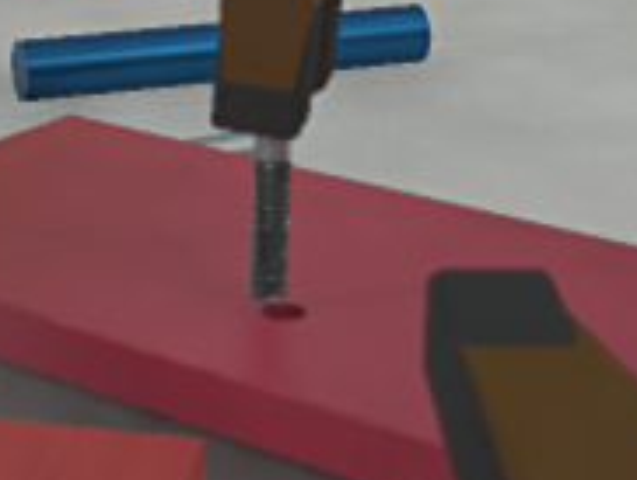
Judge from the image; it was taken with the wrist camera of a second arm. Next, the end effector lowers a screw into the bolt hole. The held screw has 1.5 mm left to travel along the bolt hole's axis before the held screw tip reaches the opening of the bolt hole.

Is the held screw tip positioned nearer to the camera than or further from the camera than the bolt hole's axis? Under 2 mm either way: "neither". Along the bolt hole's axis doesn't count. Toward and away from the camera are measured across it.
neither
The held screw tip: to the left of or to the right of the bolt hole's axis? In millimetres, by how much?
1.7 mm left
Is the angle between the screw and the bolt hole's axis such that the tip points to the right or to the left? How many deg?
2 deg left
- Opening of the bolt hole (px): (283, 311)
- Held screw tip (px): (267, 296)
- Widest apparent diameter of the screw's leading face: 39 px
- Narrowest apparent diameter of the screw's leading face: 12 px
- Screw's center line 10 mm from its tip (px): (271, 201)
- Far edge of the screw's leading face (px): (267, 291)
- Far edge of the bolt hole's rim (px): (283, 303)
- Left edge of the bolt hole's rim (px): (260, 311)
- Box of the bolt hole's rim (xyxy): [260, 303, 306, 321]
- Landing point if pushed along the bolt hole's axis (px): (267, 310)
